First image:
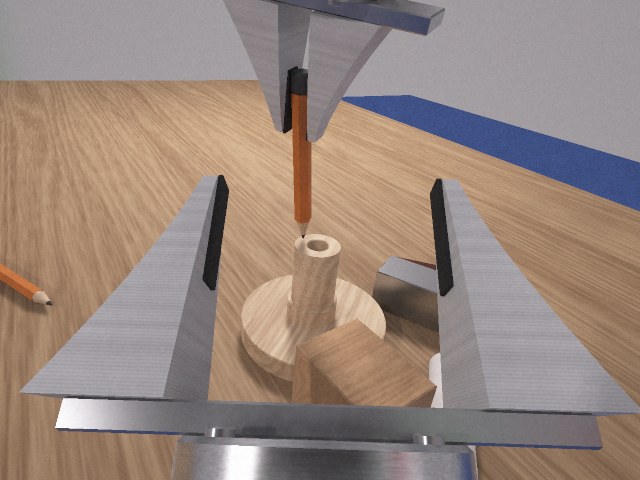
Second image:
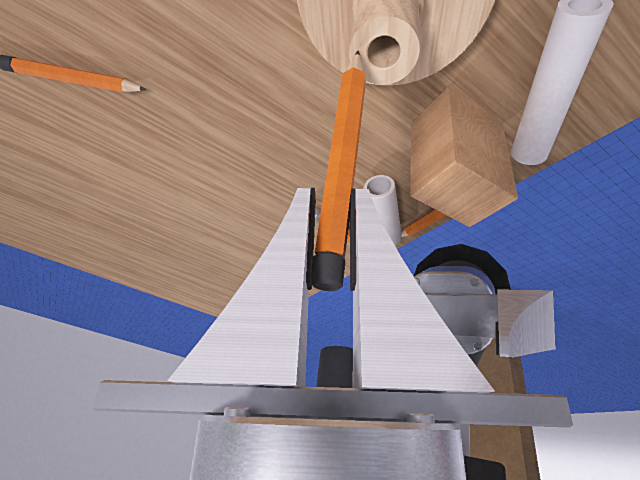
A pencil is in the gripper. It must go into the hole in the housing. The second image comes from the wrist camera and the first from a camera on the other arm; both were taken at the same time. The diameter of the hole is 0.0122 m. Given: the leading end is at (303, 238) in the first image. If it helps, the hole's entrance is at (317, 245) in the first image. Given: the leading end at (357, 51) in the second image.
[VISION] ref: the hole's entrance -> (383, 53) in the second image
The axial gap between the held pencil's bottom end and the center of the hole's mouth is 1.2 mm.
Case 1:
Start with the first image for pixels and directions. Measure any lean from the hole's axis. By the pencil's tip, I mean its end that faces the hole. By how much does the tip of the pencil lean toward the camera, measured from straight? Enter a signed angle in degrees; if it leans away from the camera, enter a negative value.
-10°

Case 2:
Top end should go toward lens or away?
away

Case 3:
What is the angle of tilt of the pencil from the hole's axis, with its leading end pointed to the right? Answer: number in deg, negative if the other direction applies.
4

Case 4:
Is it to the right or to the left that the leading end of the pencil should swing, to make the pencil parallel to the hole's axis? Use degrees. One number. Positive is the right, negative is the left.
-4

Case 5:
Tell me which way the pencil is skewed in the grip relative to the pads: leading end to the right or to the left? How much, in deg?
6° right
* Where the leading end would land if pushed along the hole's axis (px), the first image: (303, 240)

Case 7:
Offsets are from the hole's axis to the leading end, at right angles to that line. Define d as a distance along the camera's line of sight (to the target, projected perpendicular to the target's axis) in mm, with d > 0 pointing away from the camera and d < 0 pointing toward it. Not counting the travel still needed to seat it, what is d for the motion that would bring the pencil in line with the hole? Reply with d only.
-4.2

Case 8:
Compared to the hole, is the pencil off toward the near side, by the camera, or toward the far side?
Toward the far side, 4.2 mm.
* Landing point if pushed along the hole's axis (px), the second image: (358, 49)
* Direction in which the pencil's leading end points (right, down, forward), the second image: [0.14, -0.91, 0.39]
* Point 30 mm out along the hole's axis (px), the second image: (379, 102)
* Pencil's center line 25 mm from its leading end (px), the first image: (302, 200)
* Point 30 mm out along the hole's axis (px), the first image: (323, 195)

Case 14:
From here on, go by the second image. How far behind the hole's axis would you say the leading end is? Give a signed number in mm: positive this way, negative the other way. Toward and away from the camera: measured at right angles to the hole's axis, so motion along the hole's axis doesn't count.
-0.6
